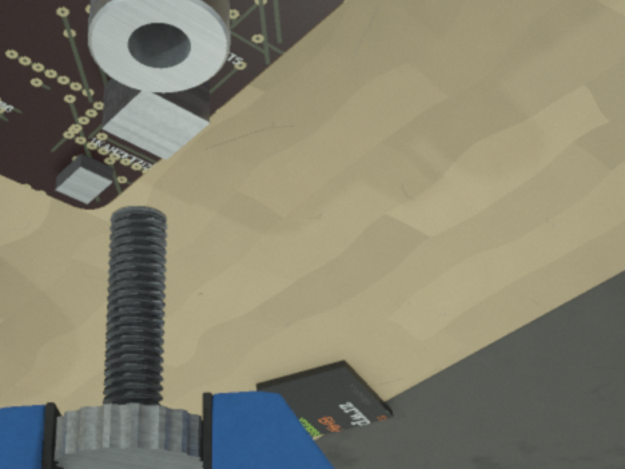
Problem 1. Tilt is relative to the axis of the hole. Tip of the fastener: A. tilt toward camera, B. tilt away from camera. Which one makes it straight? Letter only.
B

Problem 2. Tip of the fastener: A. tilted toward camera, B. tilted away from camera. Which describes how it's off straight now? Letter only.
A

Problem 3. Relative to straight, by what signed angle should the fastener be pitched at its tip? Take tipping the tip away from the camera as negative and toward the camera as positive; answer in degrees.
-12°

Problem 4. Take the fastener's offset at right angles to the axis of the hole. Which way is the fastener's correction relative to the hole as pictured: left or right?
Right

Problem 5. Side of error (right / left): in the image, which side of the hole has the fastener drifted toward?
Left

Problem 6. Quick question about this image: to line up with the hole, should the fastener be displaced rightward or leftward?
It should be displaced rightward.

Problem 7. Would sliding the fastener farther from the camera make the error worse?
Yes

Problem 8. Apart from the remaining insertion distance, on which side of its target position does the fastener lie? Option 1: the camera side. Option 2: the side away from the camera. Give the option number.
2

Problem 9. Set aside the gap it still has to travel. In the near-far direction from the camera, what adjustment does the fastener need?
Move it nearer the camera.
